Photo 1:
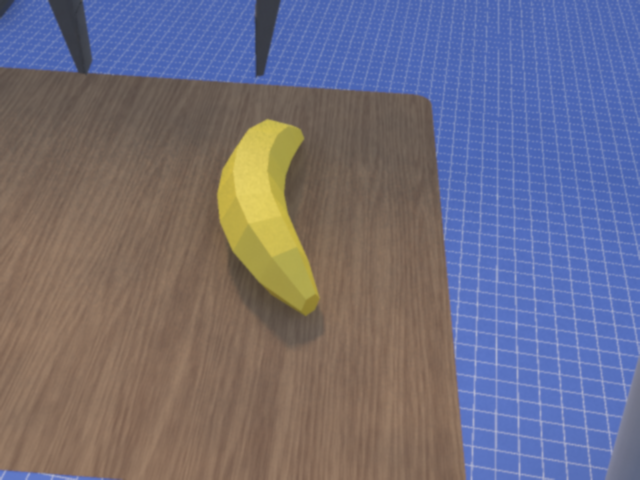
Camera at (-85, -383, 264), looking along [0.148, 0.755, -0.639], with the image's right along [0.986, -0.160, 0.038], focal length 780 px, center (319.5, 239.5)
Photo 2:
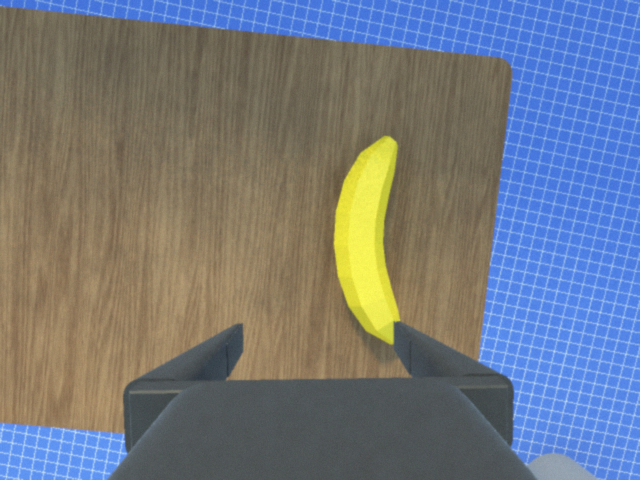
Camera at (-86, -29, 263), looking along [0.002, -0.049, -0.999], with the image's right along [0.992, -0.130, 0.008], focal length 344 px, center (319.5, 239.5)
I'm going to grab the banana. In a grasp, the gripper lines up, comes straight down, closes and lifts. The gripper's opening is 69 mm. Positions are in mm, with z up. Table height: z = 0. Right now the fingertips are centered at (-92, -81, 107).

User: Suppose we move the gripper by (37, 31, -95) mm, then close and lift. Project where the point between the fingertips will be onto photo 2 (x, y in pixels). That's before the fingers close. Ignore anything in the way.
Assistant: (362, 245)

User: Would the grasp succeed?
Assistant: Yes
